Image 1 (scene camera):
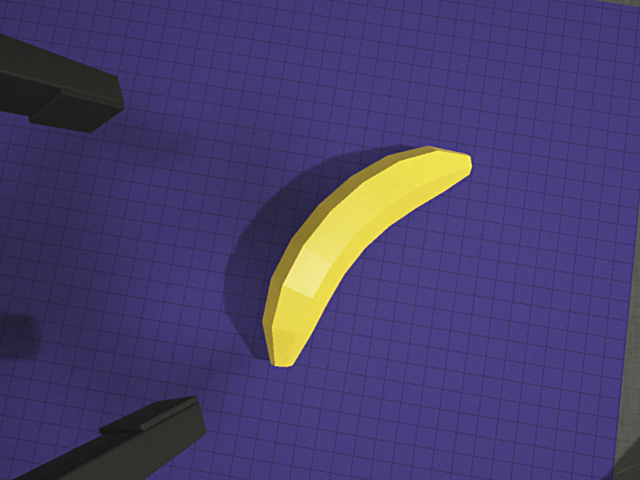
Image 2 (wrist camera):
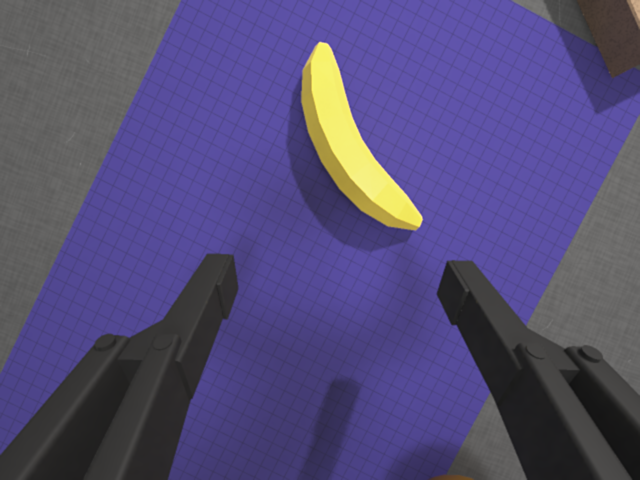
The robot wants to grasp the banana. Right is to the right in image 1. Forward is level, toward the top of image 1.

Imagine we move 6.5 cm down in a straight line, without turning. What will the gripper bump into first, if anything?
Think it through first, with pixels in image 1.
Path of the gripper's tip: (140, 255) to (203, 263)
Height above the table: 5.8 cm to -0.6 cm
After 5.5 cm, a finger hits the table at (157, 170).
Answer: The table
